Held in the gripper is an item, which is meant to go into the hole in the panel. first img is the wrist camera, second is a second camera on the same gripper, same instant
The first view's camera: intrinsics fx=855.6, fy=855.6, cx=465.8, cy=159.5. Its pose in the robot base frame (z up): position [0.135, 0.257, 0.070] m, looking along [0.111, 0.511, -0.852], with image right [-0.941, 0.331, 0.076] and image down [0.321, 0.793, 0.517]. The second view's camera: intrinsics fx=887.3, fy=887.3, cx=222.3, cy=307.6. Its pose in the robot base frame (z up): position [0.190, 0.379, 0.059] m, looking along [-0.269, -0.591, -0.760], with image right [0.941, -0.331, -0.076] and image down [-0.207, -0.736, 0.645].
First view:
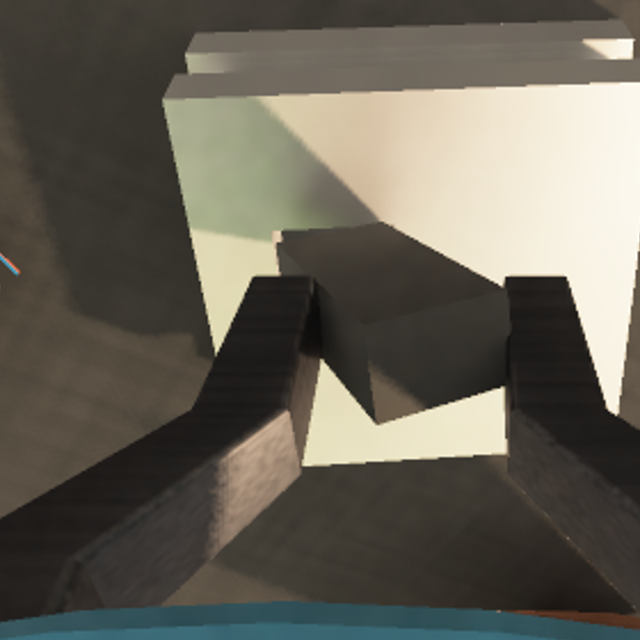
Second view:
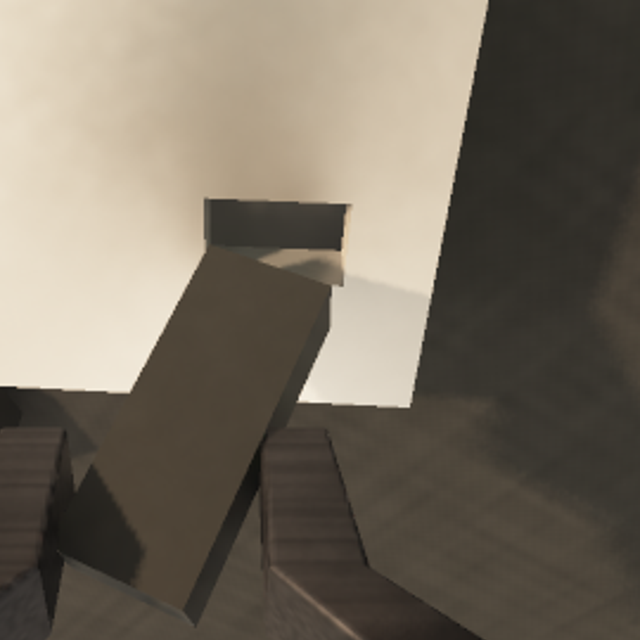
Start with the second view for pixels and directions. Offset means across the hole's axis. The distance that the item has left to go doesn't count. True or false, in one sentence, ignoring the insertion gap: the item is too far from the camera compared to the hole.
True, it is too far from the camera.
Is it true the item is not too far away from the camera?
No
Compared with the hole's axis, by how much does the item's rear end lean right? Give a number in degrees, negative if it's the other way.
-21
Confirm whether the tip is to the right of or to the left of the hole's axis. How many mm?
0.2 mm left
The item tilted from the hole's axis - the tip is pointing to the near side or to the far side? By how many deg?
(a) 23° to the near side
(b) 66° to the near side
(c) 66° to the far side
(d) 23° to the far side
a
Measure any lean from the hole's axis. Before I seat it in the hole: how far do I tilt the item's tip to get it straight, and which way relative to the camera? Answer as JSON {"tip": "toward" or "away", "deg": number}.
{"tip": "away", "deg": 23}
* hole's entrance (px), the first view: (336, 262)
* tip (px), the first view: (334, 267)
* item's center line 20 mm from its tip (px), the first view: (385, 308)
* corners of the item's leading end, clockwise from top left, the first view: (275, 243), (382, 221), (390, 290), (285, 314)
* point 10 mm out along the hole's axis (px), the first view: (332, 311)
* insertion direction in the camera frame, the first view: [-0.08, -0.52, 0.85]
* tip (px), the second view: (271, 286)
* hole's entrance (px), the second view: (275, 243)
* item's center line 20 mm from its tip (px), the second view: (194, 442)
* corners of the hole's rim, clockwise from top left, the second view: (203, 198), (352, 204), (343, 286), (205, 280)
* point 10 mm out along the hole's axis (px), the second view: (272, 299)
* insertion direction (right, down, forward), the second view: [0.08, -0.65, 0.76]
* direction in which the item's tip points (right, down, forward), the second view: [0.42, -0.82, 0.39]
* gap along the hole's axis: 4.5 mm
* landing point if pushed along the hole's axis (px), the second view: (272, 262)
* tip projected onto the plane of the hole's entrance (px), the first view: (336, 246)
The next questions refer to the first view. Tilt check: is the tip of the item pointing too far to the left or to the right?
left
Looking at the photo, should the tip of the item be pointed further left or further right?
It should be pointed further right.
